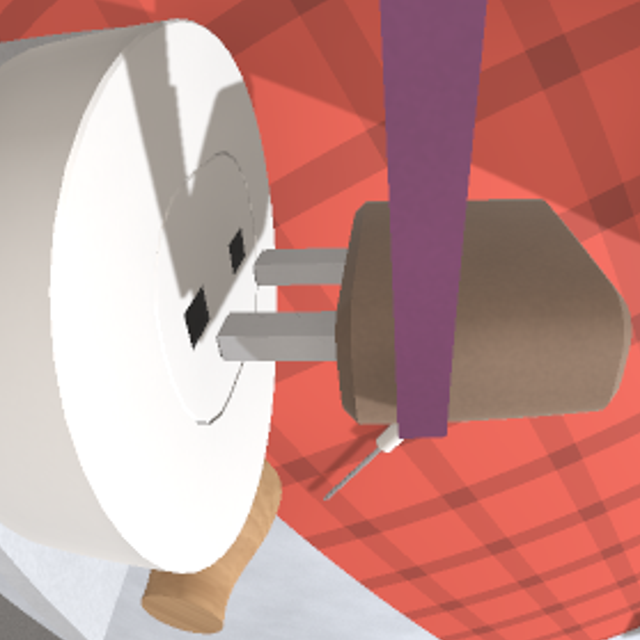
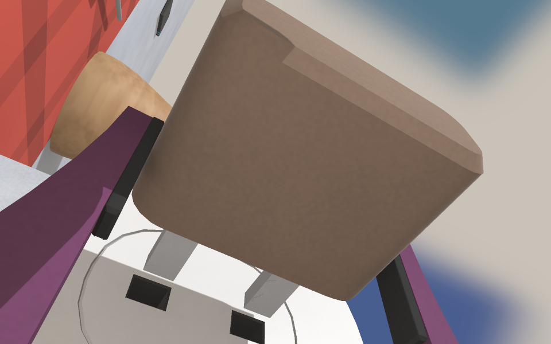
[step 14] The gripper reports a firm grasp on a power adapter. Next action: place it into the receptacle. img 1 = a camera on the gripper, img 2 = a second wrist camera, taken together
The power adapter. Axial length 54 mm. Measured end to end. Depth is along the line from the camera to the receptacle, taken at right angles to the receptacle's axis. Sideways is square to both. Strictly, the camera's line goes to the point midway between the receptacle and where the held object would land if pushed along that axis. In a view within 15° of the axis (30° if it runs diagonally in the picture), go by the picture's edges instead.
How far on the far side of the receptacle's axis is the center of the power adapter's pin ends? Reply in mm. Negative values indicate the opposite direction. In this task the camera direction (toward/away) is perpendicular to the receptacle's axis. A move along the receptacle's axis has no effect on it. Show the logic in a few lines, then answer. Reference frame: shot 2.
Shot 2: tip at (209, 288), receptacle at (200, 310)
Shot 1: tip at (242, 297), receptacle at (219, 280)
Let g be the gap along the axis, d the offset away from shot 2's camera, and s the offset to the right in shot 2
s ≈ -1.2 mm
In shot 2 it looks 4.4 mm out along the axis: 0.66 g + 0.75 d + 0.01 s = 4.4
In shot 1 it looks 3.6 mm out along the axis: 0.94 g + 0.03 d - 0.33 s = 3.6
Solving: g = 3.3 mm, d = 3.0 mm
Answer: 3.0
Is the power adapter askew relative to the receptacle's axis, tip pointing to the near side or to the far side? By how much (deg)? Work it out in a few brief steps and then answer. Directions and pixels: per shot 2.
If it were straight, the power adapter would be seen about 44° from end-on
It's seen about 44° from end-on
Its rear end leans 44 - 44 = 0°
Answer: 0°
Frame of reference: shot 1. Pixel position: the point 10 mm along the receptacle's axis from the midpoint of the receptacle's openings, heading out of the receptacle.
(280, 279)
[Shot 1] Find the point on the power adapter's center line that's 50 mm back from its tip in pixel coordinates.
(556, 290)
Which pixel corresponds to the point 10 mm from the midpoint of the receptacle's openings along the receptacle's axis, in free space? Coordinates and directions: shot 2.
(222, 281)
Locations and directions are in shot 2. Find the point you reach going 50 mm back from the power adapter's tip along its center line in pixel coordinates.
(353, 95)
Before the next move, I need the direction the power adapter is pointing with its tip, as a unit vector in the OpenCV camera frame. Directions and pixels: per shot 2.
[-0.51, 0.72, 0.48]
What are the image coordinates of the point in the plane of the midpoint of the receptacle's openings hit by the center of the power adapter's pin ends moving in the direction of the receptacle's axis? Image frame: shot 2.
(202, 297)
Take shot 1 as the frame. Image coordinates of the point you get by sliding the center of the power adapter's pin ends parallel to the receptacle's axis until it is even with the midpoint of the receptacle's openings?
(222, 298)
